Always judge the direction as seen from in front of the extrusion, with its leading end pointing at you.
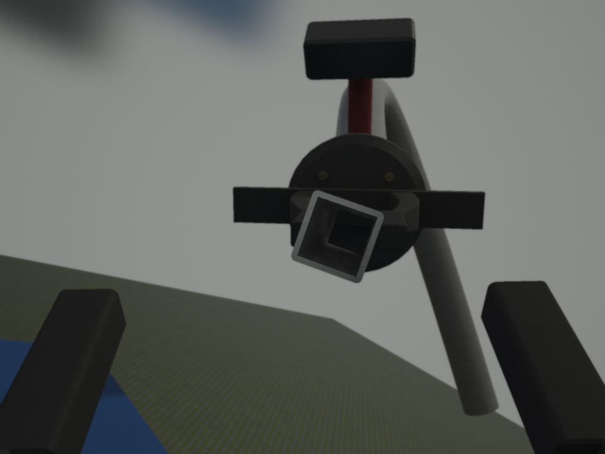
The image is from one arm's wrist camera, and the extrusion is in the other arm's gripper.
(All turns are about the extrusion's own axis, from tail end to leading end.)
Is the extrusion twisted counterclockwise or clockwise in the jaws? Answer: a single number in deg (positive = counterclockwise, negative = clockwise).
-17.8
